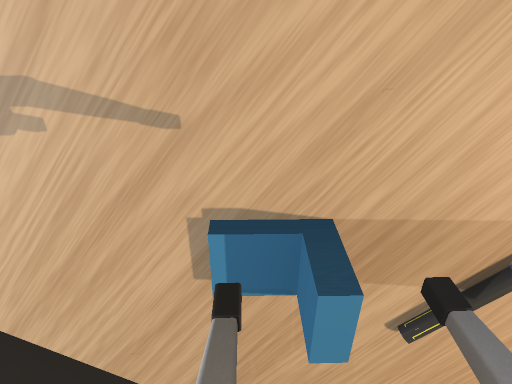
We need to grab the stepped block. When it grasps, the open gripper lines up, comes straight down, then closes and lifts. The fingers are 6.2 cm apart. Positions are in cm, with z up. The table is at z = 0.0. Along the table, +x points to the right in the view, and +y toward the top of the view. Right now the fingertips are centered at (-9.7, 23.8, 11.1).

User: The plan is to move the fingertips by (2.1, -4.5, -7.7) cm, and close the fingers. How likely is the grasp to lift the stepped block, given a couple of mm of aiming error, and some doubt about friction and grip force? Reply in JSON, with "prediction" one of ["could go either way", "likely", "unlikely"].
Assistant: {"prediction": "could go either way"}
